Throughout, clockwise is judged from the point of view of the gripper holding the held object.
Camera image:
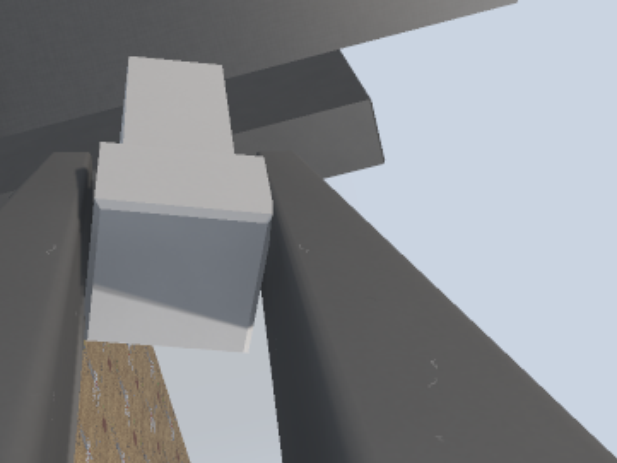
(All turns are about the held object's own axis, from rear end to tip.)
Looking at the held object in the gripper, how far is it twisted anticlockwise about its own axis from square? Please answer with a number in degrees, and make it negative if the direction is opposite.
-6
